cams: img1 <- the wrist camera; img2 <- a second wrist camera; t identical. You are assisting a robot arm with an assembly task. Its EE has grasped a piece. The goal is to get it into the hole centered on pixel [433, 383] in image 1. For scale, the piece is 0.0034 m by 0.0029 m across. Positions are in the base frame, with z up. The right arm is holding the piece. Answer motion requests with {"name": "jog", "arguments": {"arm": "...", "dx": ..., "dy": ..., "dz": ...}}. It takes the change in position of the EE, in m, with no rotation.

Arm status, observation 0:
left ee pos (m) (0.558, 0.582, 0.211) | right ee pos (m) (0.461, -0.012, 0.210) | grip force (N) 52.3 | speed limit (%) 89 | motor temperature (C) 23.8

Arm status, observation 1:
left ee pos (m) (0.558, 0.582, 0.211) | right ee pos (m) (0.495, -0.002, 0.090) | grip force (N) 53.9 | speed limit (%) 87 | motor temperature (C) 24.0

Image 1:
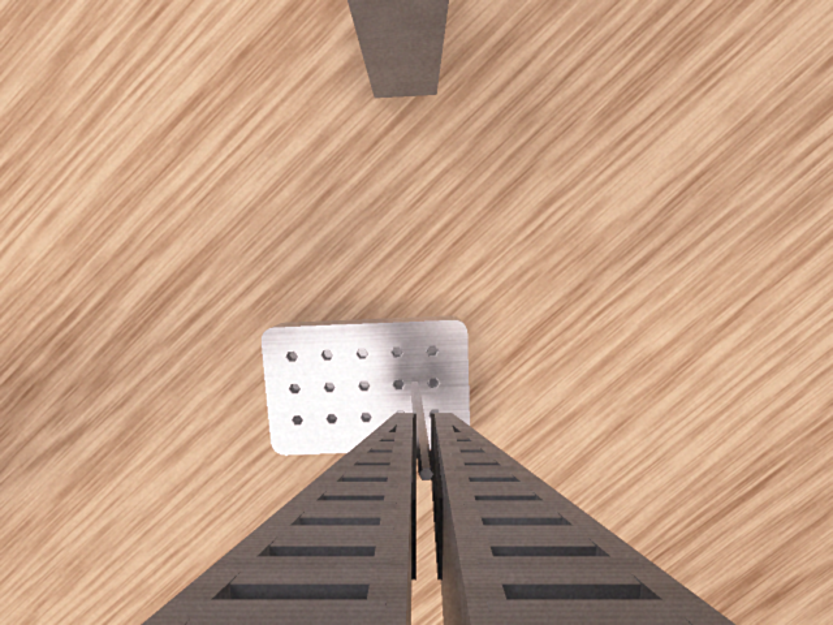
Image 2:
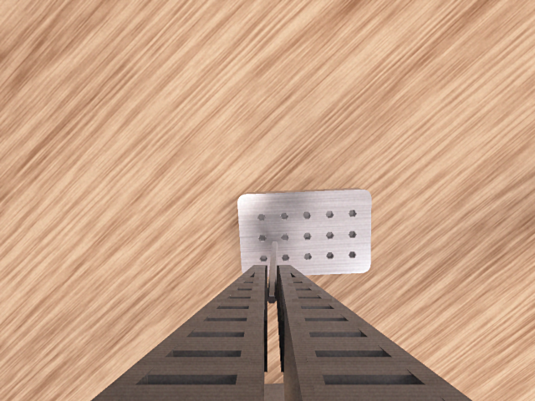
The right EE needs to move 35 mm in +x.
{"name": "jog", "arguments": {"arm": "right", "dx": 0.035, "dy": 0.000, "dz": 0.000}}

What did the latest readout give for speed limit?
87%
